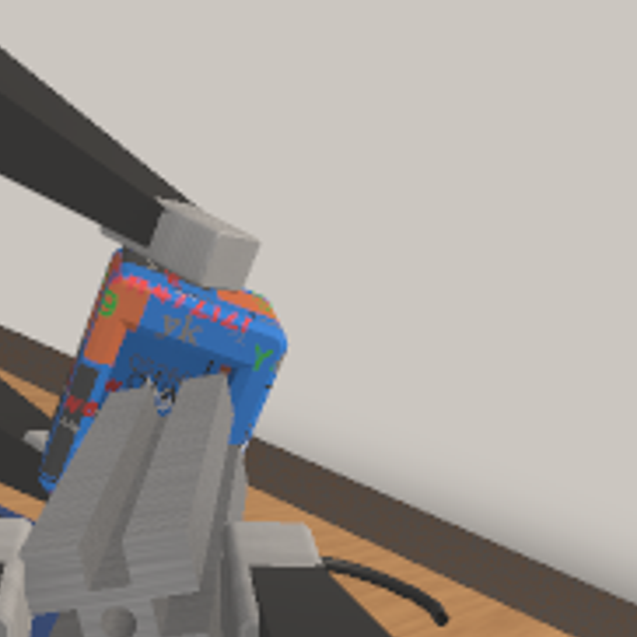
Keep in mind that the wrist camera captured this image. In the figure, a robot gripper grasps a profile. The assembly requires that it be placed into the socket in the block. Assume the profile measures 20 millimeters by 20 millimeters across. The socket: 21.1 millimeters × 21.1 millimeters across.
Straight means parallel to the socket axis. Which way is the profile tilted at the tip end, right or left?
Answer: Right
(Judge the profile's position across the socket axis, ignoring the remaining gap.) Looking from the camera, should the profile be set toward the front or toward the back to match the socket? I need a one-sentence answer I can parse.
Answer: It should be set toward the front.
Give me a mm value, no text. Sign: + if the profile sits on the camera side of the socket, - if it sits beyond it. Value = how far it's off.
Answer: -2.7
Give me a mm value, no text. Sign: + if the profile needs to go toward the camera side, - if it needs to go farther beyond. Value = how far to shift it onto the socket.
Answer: 2.7
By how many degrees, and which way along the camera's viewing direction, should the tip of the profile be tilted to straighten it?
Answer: 2° toward the camera
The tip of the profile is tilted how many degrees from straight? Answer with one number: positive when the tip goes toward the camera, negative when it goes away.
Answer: -2°
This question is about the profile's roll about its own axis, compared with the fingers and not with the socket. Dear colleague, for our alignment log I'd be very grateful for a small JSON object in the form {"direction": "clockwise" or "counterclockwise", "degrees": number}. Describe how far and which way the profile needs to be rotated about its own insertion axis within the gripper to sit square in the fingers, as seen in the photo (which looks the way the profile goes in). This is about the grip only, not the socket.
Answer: {"direction": "clockwise", "degrees": 13}
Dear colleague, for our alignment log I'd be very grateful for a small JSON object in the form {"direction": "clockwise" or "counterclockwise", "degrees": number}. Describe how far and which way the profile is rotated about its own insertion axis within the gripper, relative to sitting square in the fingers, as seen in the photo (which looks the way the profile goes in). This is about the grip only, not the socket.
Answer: {"direction": "counterclockwise", "degrees": 13}
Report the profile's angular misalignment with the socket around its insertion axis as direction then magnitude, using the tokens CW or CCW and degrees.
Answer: CCW 33
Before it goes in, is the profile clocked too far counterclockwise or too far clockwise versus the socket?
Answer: counterclockwise
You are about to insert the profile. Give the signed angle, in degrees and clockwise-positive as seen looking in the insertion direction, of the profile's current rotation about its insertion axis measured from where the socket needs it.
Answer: -33°
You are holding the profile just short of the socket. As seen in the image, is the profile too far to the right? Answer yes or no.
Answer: Yes
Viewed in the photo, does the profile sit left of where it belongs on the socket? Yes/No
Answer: No
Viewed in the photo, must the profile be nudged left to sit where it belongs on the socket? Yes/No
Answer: Yes
